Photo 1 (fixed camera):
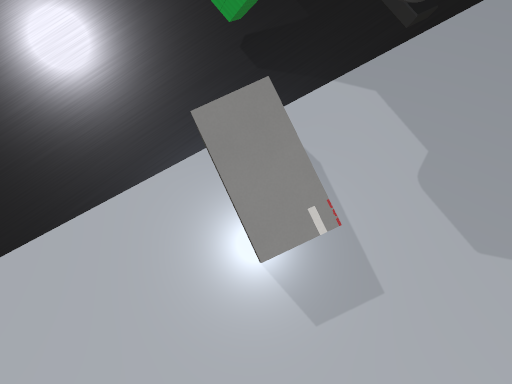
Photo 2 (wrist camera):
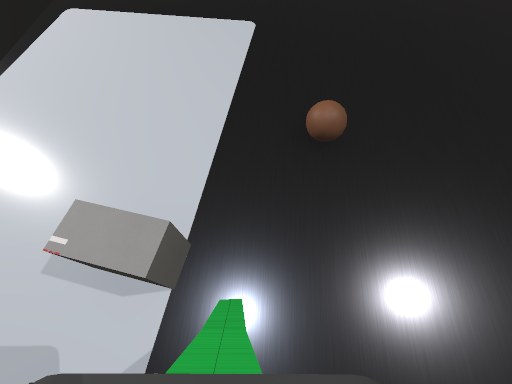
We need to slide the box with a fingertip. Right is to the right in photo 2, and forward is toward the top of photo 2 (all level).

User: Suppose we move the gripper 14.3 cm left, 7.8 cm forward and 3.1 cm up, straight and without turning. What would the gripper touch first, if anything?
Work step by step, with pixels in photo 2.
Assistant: Path of the gripper's tip: [231, 304] to [11, 169]
Height above the table: 2.1 cm to 5.2 cm
After 3.9 cm, a finger hits the box at [146, 278].
Answer: The box
